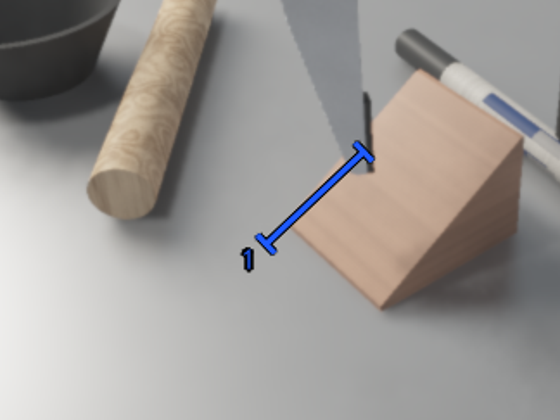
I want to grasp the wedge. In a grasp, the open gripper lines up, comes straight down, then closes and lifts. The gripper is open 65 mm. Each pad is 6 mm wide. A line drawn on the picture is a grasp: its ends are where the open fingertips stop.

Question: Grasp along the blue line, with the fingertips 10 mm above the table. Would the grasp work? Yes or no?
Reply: No
